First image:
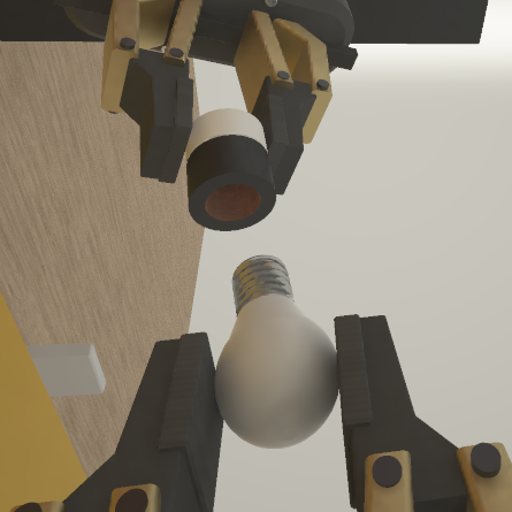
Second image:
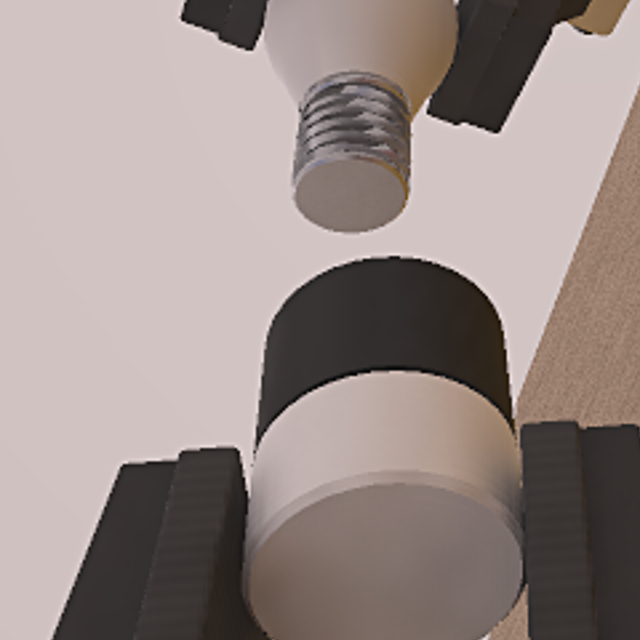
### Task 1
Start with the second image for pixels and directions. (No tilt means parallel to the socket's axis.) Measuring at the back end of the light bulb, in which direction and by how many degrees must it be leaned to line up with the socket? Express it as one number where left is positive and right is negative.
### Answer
+2°
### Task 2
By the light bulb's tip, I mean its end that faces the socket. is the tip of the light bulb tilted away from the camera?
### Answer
yes
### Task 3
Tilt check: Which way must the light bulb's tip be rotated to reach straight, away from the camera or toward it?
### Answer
The tip must be rotated 12° toward the camera.
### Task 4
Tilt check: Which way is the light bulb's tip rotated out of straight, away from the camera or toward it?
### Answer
The tip is rotated 12° away from the camera.
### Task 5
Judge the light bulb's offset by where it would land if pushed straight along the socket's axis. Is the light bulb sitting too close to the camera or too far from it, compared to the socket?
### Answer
Too close
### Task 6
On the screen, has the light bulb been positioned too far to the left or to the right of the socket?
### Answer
It has been positioned too far to the left.
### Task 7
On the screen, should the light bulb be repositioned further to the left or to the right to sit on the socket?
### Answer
It should be repositioned further to the right.
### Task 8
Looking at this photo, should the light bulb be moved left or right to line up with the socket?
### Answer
It should be moved right.
